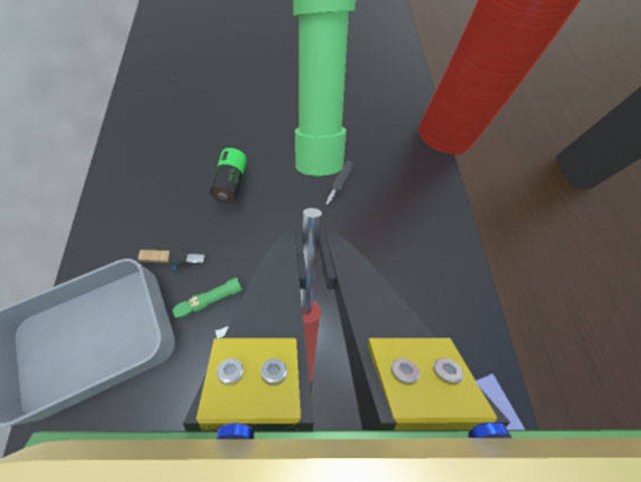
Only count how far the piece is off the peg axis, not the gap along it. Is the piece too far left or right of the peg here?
right
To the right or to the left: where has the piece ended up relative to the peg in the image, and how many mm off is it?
To the right, 1.0 mm
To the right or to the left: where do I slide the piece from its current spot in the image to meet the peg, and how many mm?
To the left, 1.0 mm
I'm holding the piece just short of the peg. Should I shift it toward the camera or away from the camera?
I should shift it toward the camera.
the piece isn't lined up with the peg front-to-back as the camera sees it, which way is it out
back, away from the camera
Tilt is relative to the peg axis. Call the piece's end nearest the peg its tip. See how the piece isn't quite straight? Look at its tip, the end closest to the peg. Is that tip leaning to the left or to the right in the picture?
Right
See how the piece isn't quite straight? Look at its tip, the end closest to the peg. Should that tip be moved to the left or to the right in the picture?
Left
